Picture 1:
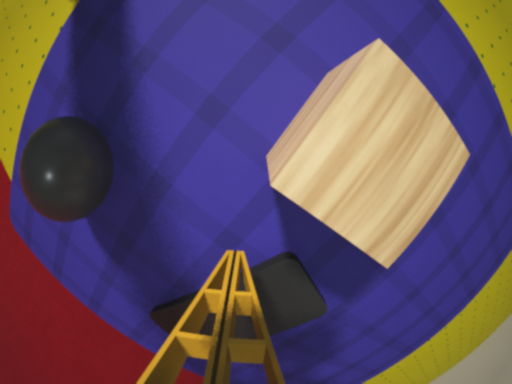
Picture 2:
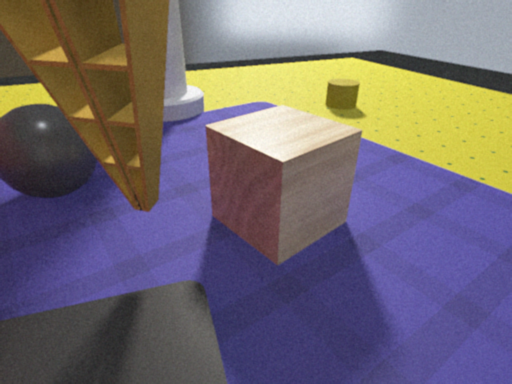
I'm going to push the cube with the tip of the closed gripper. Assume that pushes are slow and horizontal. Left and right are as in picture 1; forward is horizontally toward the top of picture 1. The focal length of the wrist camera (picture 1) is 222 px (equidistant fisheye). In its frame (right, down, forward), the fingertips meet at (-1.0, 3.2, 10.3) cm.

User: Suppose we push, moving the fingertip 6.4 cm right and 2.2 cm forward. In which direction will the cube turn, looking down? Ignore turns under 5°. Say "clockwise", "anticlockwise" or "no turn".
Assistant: anticlockwise

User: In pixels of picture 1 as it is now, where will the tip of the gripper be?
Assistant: (370, 215)

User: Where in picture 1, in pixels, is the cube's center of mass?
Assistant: (359, 152)

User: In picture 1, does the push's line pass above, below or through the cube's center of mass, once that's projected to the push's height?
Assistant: Below it

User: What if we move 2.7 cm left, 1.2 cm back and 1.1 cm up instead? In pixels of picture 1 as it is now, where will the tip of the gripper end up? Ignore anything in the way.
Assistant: (179, 286)

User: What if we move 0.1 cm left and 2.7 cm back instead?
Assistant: (235, 297)

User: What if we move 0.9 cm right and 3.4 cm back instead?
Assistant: (254, 306)

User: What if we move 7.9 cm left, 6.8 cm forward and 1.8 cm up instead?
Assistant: (56, 128)
